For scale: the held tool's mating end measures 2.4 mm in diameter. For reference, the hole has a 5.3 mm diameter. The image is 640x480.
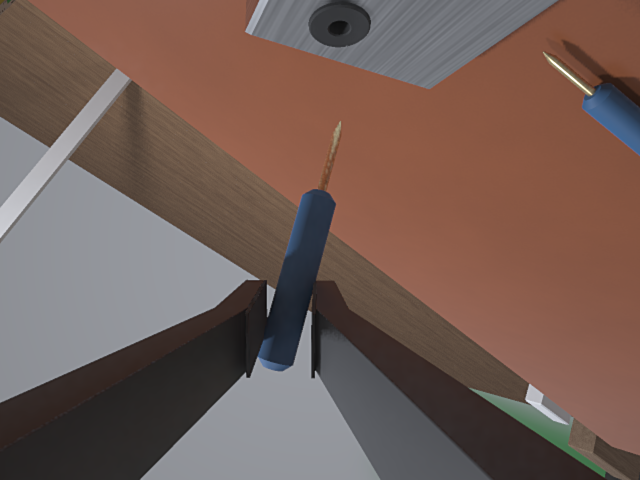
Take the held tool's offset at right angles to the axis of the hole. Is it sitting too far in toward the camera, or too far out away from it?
Too far out away from it

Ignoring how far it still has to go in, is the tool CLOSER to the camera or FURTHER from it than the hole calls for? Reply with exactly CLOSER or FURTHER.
FURTHER

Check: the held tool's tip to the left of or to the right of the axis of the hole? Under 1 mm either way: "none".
none

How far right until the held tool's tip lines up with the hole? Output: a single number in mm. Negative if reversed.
0

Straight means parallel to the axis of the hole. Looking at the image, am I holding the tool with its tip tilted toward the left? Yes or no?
No

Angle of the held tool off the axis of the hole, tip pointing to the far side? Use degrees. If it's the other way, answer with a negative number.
1

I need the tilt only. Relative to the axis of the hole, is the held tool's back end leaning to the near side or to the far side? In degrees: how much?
near side, 1 degree

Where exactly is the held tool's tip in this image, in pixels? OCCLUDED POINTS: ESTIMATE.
(340, 121)

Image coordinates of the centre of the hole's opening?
(339, 28)

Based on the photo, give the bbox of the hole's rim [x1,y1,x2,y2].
[328, 21, 350, 35]

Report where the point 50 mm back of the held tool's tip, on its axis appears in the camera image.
(289, 307)

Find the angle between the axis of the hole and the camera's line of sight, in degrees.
54 degrees

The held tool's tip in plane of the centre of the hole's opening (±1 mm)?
no

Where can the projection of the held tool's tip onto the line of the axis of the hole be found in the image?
(339, 105)

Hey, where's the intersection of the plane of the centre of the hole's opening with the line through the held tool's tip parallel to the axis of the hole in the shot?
(340, 50)

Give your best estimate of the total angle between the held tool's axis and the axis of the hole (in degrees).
14 degrees
